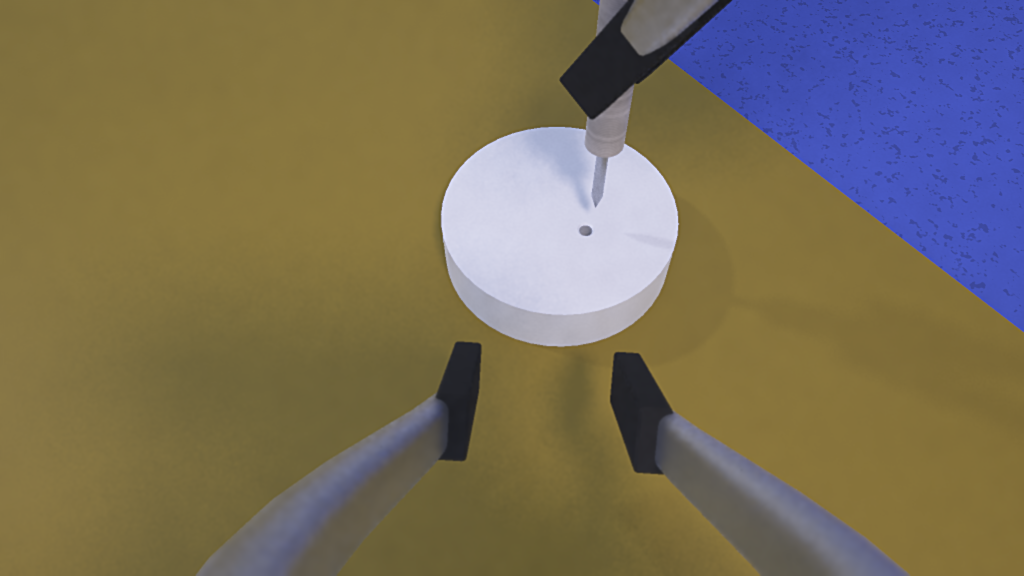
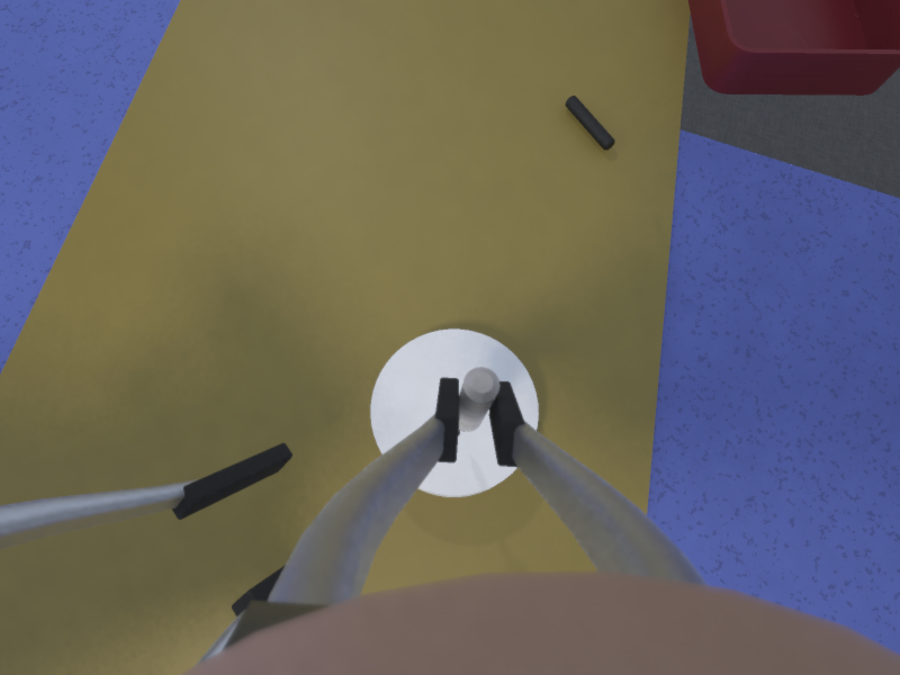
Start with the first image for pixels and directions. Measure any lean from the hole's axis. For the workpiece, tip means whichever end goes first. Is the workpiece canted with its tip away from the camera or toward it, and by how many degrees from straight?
Tip toward the camera, 2°

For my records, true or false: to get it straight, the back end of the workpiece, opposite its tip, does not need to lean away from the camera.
True

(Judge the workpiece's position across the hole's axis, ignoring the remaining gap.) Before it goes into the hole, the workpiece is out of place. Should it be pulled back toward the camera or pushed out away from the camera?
Pulled back

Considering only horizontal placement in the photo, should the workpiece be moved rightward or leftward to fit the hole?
It should be moved leftward.

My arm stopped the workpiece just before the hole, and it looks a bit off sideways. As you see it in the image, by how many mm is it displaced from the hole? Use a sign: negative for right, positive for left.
-1.8 mm

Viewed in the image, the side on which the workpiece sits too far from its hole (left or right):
Right
